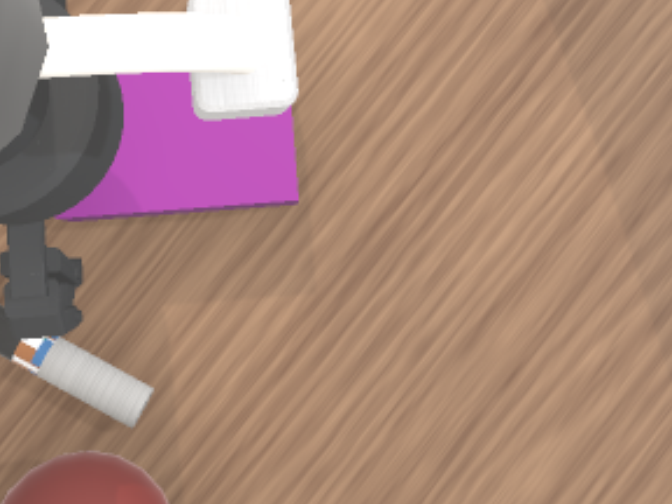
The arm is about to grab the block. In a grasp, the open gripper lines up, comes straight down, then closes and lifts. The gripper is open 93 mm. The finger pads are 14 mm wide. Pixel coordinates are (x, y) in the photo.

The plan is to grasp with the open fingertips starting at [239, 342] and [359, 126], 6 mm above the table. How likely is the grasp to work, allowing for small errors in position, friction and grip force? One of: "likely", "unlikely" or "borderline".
unlikely
